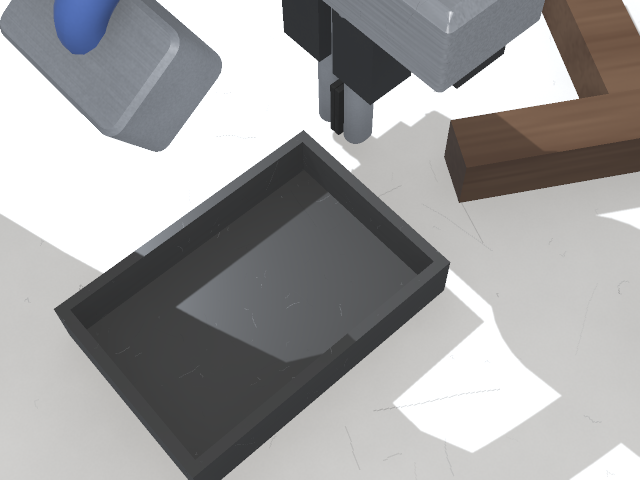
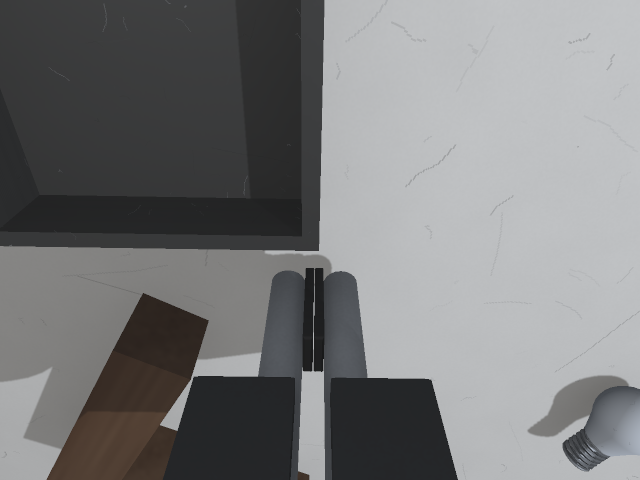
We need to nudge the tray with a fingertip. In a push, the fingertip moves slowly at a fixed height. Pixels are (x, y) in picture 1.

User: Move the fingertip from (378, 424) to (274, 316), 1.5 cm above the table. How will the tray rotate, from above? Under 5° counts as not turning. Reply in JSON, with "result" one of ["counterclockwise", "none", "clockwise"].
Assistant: {"result": "none"}
